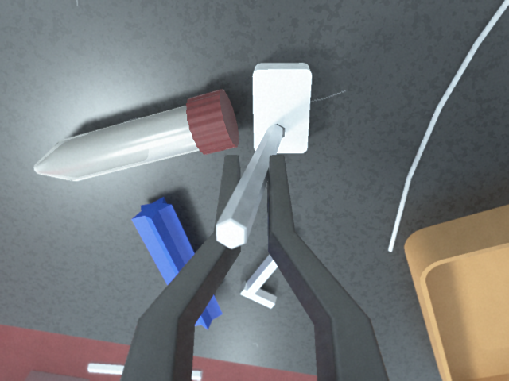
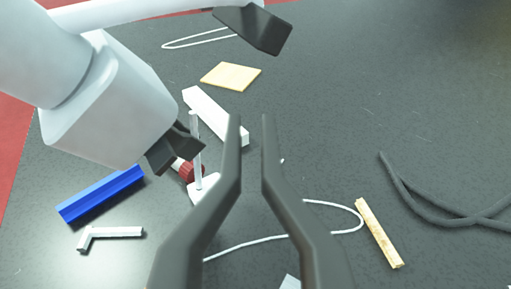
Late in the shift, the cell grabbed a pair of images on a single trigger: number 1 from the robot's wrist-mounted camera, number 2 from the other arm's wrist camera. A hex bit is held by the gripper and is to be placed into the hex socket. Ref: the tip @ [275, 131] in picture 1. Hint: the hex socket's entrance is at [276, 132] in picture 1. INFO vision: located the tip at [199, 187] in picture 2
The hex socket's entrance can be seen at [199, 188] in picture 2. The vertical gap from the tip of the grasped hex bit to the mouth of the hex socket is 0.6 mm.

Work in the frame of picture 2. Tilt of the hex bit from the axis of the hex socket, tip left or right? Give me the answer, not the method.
Left

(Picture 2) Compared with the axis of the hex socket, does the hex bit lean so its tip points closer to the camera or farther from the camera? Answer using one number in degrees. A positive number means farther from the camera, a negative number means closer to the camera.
-7.3
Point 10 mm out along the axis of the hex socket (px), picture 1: [276, 141]
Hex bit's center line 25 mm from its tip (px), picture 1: [267, 149]
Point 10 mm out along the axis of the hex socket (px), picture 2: [197, 181]
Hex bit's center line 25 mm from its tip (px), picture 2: [197, 167]
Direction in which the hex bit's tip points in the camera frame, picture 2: [-0.04, 0.84, 0.55]
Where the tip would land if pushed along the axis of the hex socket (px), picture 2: [199, 187]
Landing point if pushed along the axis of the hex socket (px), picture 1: [275, 131]
